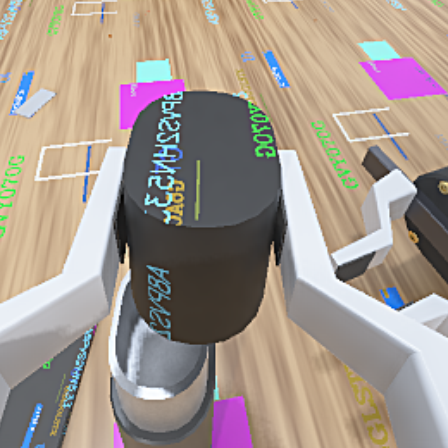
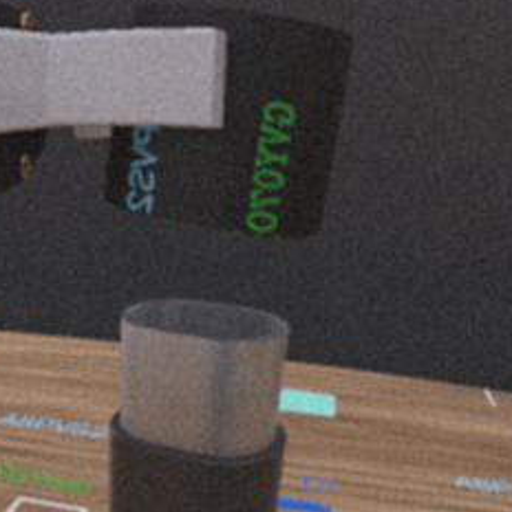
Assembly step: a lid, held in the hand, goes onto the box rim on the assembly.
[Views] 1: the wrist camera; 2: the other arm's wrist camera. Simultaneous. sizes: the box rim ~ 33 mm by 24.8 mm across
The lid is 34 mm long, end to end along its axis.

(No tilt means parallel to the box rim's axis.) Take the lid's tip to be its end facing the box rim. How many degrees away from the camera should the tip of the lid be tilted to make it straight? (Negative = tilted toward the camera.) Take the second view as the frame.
-3.0°

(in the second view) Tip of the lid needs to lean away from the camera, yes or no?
No

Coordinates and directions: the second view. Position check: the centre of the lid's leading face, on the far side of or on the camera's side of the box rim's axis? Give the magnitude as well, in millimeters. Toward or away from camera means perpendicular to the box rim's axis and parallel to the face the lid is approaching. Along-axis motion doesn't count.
camera's side, 10.4 mm

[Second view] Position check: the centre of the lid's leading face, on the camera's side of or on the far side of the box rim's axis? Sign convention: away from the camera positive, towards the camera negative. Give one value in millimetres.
-10.4

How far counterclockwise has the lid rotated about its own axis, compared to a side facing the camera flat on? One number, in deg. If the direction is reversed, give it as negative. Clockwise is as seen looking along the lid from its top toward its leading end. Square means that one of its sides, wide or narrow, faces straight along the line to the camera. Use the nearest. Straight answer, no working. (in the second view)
-18.7

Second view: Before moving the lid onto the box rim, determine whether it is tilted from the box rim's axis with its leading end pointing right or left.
left

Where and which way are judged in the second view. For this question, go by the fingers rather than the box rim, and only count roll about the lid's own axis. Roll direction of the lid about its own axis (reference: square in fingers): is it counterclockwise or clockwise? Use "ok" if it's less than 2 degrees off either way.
ok
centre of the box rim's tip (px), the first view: (161, 317)
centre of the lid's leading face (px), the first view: (198, 255)
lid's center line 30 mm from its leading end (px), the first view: (202, 159)
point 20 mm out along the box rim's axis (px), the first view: (156, 277)
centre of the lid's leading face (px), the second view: (211, 210)
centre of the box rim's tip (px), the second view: (204, 318)
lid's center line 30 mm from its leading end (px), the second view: (236, 42)
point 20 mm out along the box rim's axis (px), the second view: (209, 218)
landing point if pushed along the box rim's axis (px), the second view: (205, 334)
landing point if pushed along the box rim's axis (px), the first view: (198, 302)
